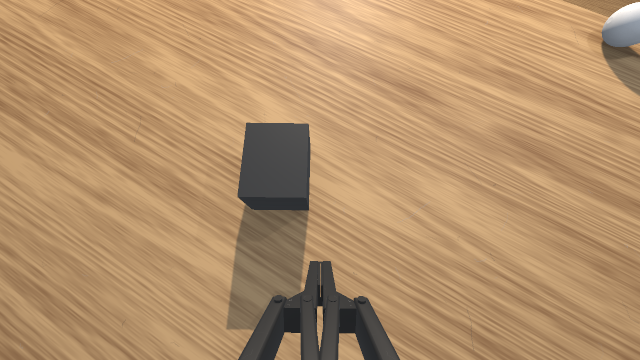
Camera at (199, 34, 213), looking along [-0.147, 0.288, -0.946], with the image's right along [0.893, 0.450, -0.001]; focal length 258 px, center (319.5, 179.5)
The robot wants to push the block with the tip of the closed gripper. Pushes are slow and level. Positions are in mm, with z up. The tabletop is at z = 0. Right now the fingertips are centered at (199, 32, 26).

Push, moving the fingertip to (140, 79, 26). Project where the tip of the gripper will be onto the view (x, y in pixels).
(278, 176)

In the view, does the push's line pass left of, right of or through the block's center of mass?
Through it

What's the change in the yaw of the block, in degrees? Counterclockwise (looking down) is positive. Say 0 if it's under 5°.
0

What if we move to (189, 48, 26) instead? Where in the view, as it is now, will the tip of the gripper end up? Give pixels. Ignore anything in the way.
(317, 243)
